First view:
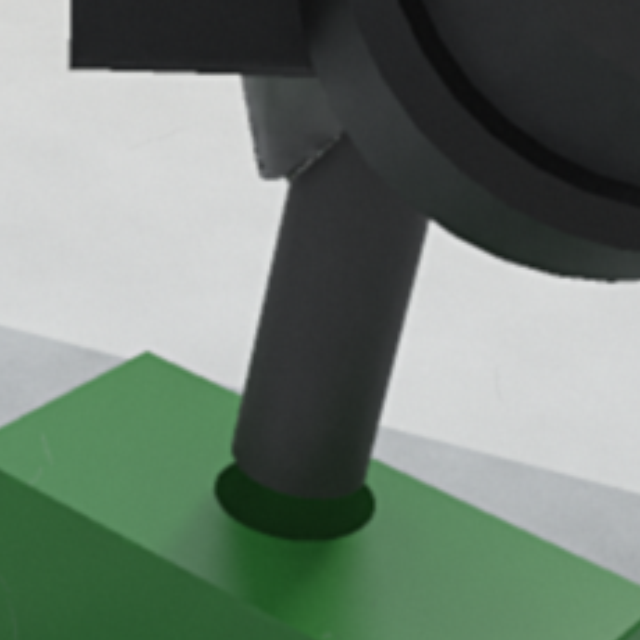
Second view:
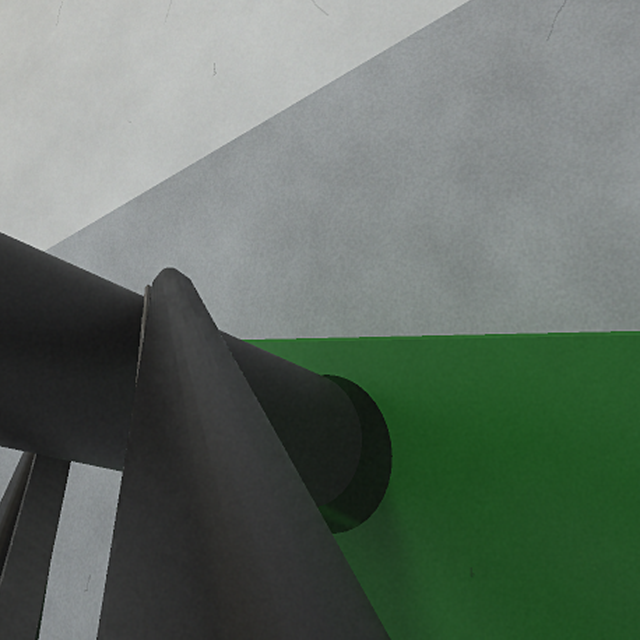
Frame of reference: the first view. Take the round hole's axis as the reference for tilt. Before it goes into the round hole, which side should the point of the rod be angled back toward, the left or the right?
It should be angled back toward the right.
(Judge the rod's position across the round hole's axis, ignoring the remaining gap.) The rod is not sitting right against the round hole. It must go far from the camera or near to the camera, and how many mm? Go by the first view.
Near to the camera, by 2 mm.
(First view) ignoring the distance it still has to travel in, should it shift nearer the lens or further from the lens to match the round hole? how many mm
nearer the lens, 2 mm
